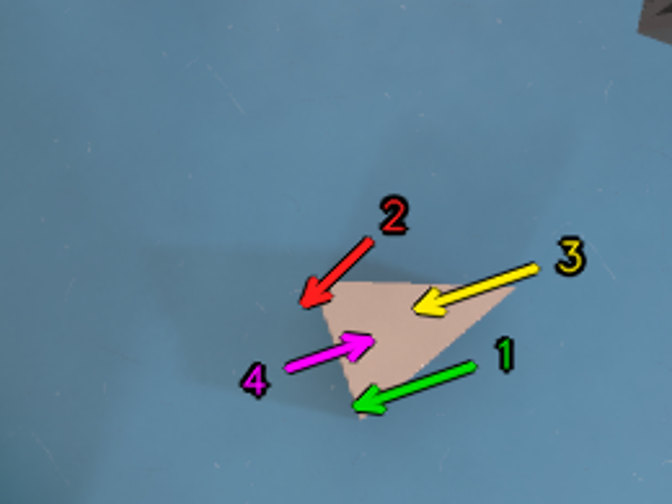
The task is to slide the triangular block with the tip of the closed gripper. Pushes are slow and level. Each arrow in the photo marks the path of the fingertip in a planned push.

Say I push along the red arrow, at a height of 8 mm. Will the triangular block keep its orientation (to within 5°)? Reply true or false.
false
